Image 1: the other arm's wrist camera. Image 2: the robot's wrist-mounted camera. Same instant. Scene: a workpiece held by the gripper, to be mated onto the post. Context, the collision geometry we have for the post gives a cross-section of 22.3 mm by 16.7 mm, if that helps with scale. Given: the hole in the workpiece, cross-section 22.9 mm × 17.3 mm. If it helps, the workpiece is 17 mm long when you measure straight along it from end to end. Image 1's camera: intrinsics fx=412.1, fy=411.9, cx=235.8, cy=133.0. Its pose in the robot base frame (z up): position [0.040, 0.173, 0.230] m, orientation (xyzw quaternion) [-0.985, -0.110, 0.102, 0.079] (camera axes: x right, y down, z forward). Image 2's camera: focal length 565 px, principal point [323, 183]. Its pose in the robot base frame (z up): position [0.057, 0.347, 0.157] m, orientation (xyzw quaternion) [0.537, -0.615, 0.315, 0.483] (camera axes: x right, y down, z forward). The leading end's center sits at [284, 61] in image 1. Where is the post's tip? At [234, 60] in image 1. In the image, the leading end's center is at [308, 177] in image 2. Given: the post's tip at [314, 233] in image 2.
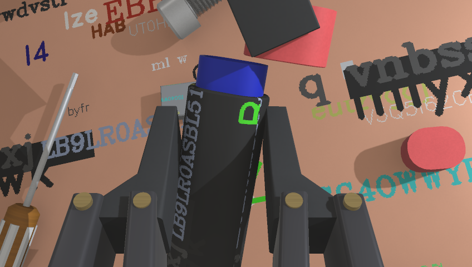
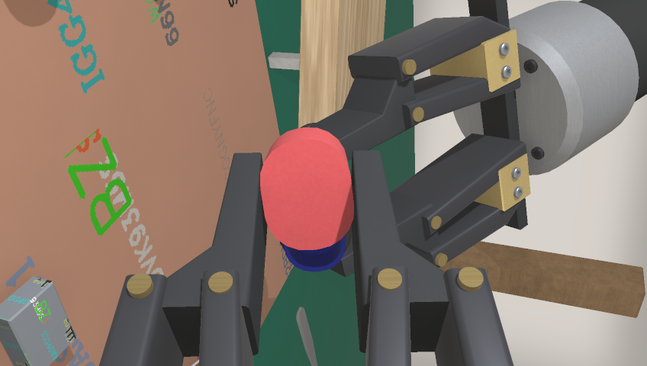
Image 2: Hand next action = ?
Turn the workpiece 5.9° clockwise, as seen from its rear end. Shift the workpiece 2 mm right and 16 mm away from the camera. Then guide it straight on.
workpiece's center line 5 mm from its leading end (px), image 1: [287, 45]
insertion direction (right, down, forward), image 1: [-0.15, 0.96, 0.23]
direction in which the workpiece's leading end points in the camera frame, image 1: [-0.15, 0.96, 0.23]
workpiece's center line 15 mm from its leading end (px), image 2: [307, 193]
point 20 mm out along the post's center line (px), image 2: [313, 262]
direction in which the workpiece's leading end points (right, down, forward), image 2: [-0.01, -0.26, 0.97]
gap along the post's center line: 2 mm
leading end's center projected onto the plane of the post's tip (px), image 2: [308, 175]
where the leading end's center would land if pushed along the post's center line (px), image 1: [283, 68]
